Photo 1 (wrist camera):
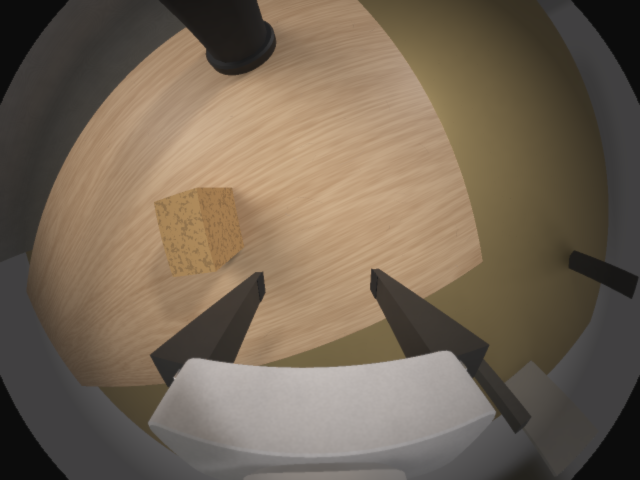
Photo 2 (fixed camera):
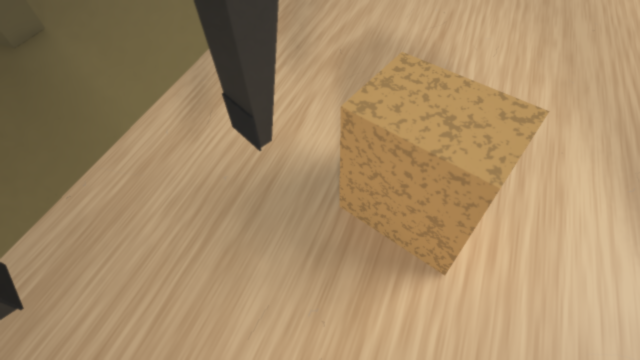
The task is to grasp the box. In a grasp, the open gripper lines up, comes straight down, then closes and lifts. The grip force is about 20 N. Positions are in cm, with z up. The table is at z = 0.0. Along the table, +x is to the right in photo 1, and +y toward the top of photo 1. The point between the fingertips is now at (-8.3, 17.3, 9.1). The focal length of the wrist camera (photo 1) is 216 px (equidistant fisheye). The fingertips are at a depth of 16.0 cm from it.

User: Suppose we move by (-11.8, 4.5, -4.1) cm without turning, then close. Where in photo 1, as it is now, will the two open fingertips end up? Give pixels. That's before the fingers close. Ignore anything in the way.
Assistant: (166, 220) and (232, 215)

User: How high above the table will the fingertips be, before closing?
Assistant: 5.0 cm

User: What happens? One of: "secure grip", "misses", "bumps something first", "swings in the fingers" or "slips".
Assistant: secure grip

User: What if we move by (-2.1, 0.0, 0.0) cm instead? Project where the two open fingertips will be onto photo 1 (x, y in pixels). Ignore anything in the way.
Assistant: (239, 281) and (343, 279)

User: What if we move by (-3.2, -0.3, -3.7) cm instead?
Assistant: (240, 268) and (325, 266)

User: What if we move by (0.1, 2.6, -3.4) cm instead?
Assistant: (271, 238) and (363, 236)

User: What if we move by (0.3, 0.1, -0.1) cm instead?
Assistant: (268, 280) and (373, 277)

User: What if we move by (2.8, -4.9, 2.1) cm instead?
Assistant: (301, 350) and (402, 342)

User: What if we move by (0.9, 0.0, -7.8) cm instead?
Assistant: (287, 253) and (361, 251)

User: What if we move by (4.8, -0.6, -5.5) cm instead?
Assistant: (324, 265) and (400, 261)
